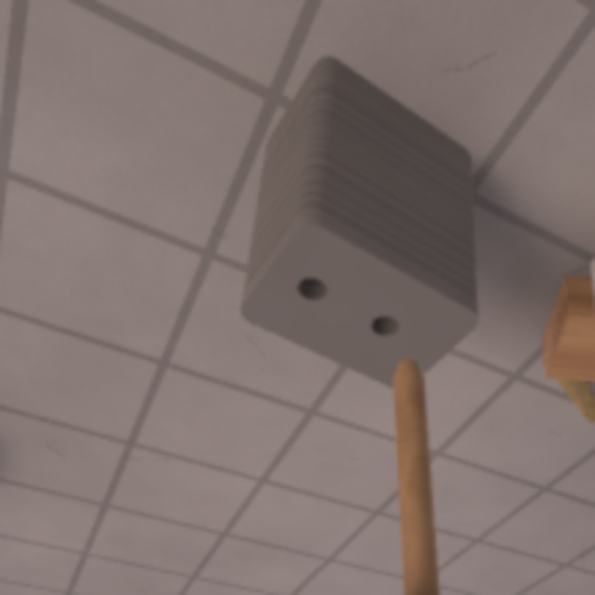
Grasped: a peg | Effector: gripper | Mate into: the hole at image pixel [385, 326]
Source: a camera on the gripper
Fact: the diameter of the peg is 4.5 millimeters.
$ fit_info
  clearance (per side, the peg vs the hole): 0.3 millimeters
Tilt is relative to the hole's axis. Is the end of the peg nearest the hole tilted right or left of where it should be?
left
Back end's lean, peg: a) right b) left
a
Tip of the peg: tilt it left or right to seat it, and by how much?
Right by 3.8°
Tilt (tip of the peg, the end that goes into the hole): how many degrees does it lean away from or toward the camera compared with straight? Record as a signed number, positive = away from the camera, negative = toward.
-6.0°
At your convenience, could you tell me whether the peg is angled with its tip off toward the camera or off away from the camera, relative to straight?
Toward
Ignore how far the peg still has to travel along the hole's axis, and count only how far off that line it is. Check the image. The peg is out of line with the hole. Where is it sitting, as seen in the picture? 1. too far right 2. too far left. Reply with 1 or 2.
1
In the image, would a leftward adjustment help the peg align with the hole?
Yes
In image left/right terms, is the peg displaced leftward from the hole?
No
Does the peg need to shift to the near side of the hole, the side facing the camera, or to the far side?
far
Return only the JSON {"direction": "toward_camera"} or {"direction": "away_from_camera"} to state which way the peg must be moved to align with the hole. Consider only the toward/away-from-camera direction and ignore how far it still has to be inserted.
{"direction": "away_from_camera"}
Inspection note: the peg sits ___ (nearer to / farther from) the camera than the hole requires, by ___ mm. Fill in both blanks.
Nearer to, 19.7 mm
